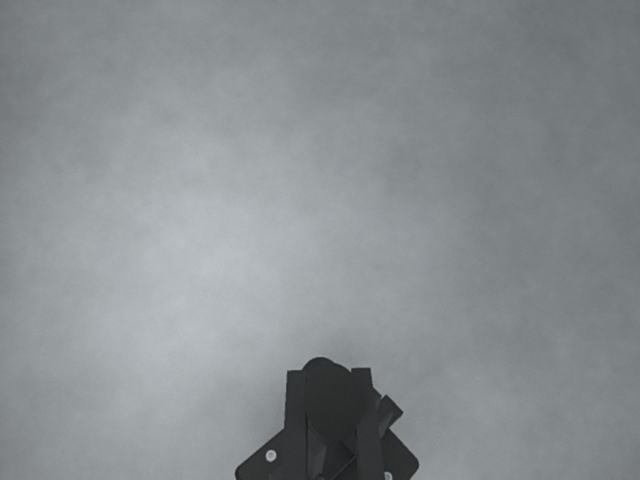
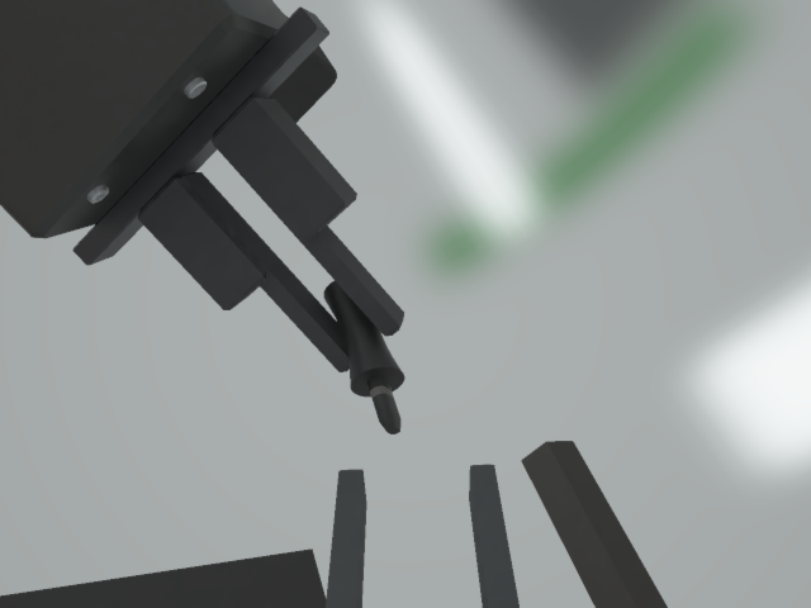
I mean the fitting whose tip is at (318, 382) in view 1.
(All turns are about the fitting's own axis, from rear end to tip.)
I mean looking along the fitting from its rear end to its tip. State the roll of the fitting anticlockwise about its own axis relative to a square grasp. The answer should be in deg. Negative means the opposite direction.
+10
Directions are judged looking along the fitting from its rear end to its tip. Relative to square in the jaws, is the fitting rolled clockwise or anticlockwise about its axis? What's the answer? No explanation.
anticlockwise
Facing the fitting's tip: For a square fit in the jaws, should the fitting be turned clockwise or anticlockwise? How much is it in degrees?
10 deg anticlockwise
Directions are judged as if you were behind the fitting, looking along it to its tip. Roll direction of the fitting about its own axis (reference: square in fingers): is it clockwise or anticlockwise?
anticlockwise
